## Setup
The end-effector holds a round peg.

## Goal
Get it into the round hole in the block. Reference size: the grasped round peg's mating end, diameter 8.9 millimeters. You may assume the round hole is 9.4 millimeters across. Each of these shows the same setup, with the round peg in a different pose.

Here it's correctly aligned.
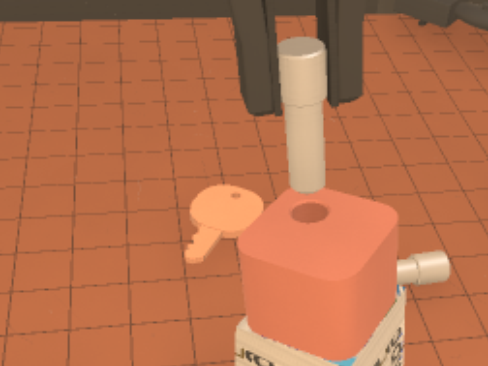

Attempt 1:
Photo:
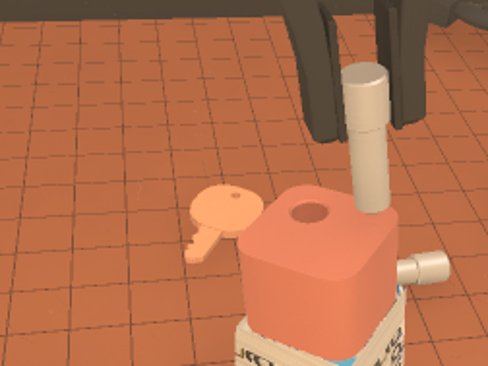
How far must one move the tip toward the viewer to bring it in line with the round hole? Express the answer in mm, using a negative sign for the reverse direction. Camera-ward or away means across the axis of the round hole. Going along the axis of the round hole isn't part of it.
-0.6
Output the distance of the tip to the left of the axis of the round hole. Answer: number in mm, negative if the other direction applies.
-15.9
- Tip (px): [372, 206]
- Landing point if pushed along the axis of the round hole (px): [372, 210]

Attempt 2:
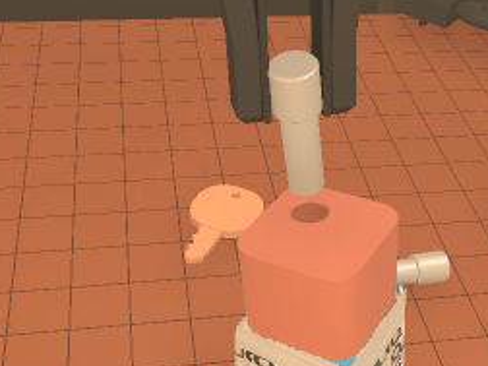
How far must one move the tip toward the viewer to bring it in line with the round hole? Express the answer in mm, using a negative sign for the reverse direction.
1.7
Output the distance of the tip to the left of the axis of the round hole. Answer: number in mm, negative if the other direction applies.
0.3
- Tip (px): [306, 187]
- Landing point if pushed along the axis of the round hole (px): [308, 207]

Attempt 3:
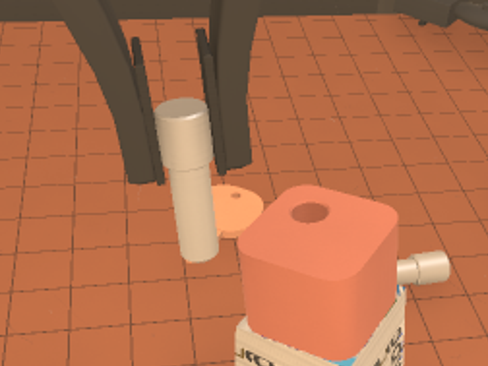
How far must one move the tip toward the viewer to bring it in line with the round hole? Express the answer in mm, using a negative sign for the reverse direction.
-16.6
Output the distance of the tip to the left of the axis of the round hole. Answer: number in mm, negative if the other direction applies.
27.4
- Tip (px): [200, 254]
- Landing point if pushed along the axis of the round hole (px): [201, 263]

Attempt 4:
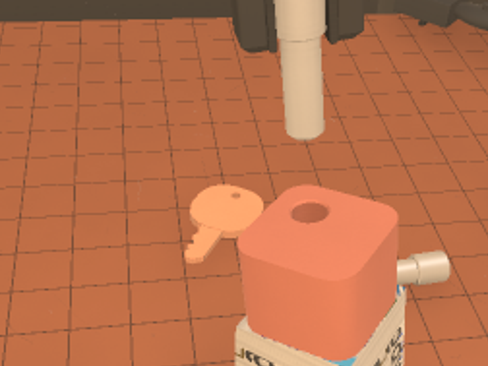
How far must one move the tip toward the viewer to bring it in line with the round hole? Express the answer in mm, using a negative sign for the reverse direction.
-2.2
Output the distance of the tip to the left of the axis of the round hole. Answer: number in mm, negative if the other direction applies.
-0.1
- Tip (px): [305, 133]
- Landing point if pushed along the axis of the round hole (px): [310, 216]

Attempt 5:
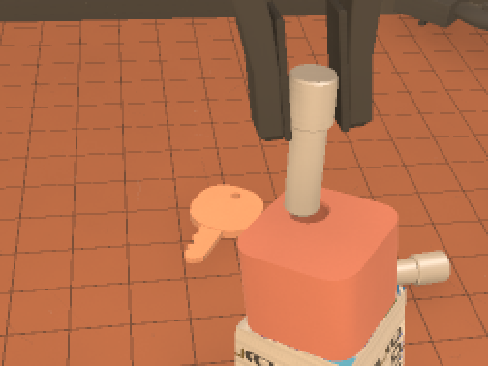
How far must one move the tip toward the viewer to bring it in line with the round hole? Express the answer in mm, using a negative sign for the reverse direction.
-0.2
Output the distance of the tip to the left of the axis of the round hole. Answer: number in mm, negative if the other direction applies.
2.1
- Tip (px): [301, 209]
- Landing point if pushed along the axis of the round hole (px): [301, 211]

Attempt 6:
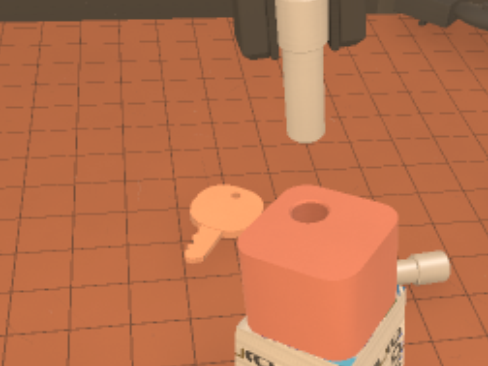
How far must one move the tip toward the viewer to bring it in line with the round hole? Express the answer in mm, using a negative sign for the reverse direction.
-1.4
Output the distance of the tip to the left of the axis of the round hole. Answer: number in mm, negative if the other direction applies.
-0.3
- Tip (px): [306, 135]
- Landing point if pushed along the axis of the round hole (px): [310, 214]
